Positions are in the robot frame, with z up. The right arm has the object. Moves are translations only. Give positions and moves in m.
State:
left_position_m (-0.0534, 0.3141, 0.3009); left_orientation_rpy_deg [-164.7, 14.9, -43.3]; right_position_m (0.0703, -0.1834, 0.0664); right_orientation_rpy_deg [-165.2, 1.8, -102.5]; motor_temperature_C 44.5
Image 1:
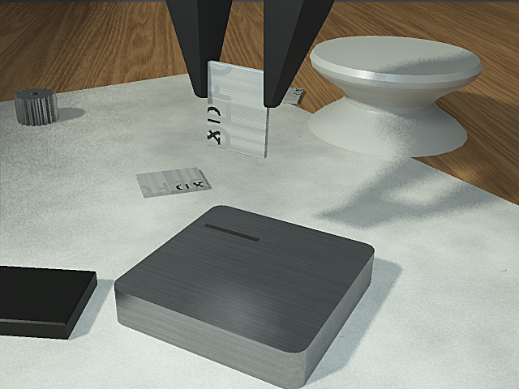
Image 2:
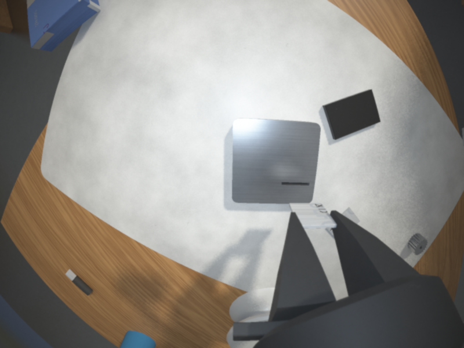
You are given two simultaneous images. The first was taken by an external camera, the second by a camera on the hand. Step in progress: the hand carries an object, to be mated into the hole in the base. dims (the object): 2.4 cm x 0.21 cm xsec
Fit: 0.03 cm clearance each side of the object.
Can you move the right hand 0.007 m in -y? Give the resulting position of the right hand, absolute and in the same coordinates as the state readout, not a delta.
(0.0703, -0.1904, 0.0664)
